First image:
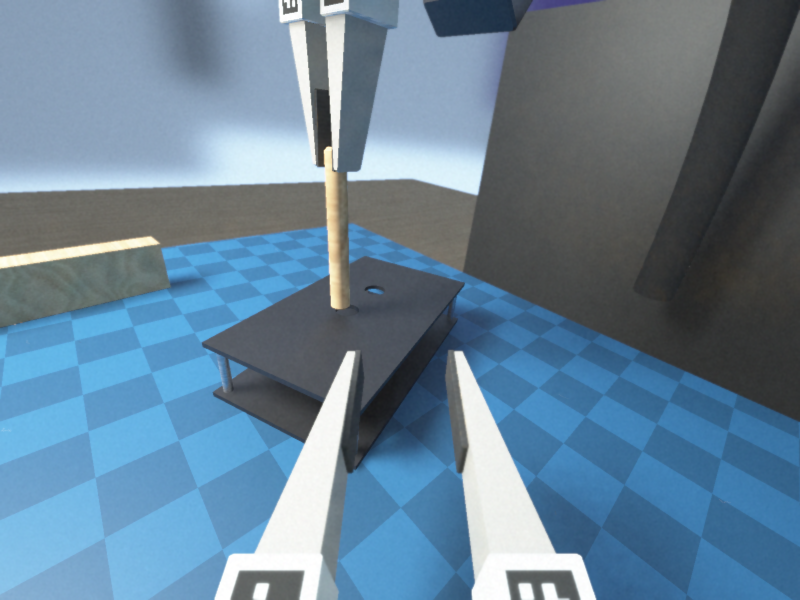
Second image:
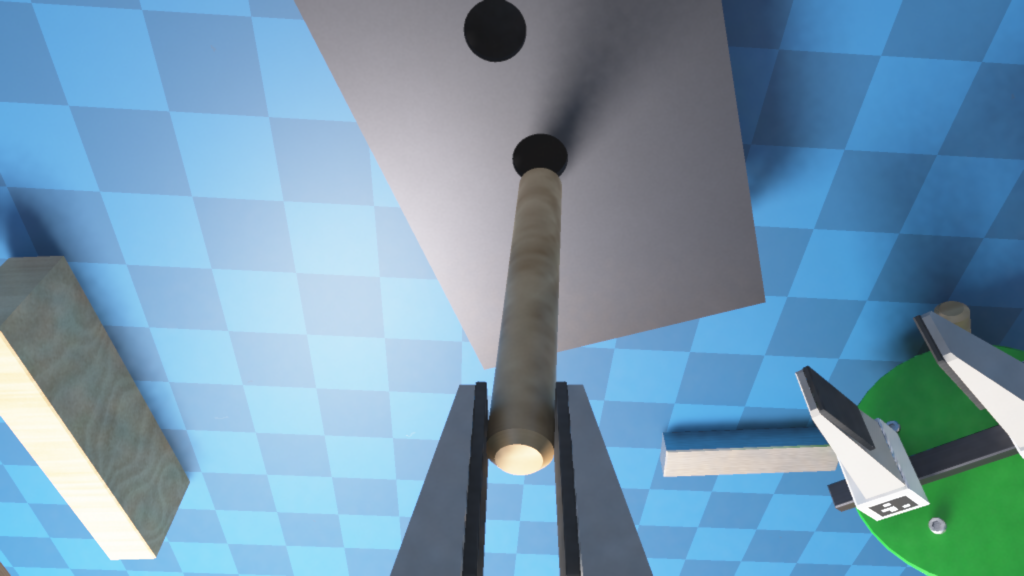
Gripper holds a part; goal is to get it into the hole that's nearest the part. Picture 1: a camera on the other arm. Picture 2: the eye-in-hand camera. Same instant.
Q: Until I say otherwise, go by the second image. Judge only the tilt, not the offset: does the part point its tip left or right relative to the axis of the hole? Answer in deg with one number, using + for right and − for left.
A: +4
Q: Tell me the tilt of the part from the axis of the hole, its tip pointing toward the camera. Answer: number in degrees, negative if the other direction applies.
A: 0
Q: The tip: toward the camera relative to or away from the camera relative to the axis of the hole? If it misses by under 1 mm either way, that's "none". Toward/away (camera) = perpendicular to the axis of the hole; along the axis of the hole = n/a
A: away
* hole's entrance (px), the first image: [347, 310]
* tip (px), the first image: [340, 307]
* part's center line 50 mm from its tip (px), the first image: [338, 223]
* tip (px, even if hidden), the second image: [540, 183]
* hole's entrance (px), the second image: [540, 159]
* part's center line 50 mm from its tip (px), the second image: [530, 309]
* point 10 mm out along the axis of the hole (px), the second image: [541, 178]
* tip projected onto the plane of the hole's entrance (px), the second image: [540, 176]
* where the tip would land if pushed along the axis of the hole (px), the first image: [340, 312]
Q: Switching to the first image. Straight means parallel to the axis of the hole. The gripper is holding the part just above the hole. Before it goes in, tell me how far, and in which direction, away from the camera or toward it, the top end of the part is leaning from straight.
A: 3 degrees, away from the camera
